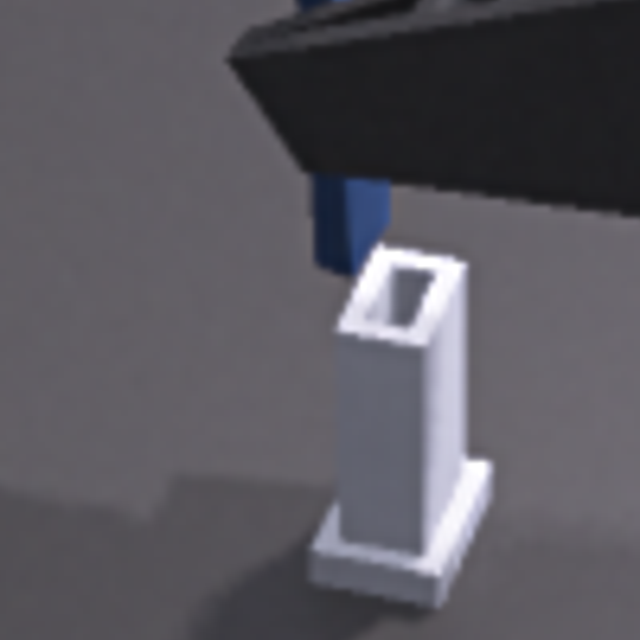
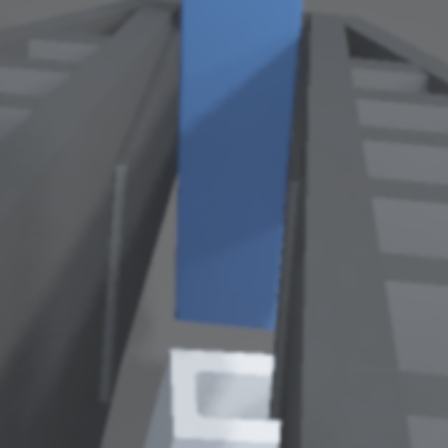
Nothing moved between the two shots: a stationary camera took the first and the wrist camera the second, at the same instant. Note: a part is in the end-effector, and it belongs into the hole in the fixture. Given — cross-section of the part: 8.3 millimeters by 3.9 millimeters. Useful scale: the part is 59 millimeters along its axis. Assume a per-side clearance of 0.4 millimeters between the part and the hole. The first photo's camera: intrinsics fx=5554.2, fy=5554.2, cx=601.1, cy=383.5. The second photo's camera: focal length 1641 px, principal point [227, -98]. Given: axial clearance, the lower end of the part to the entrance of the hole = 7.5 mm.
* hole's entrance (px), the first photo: [400, 296]
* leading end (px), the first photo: [353, 243]
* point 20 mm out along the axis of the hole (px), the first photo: [399, 118]
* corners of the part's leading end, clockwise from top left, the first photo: [354, 207], [392, 219], [352, 280], [314, 267]
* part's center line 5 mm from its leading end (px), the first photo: [350, 204]
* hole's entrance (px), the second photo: [248, 396]
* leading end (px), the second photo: [226, 306]
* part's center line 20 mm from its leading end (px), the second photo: [235, 145]
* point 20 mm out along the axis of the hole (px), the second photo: [297, 246]
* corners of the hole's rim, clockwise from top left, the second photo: [194, 370], [297, 376], [302, 423], [196, 417]
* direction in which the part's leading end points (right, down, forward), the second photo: [-0.03, 0.77, 0.64]
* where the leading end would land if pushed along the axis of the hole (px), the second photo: [210, 359]
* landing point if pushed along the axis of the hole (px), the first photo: [354, 309]

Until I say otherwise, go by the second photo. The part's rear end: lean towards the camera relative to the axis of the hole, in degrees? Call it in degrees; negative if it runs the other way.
3

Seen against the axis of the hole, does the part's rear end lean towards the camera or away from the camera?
towards

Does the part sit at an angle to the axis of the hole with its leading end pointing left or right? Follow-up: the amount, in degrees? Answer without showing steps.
8° right

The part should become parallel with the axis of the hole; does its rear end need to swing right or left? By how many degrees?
8° right

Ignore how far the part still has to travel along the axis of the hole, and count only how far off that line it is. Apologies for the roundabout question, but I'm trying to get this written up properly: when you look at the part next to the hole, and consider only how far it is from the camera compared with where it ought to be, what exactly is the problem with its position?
It's too far from the camera

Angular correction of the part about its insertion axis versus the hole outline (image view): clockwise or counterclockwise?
counterclockwise

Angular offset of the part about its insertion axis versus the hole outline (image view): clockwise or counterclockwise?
clockwise

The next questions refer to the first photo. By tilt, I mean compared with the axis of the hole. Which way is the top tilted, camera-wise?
Toward the camera.

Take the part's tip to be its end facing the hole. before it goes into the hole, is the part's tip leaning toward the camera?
no
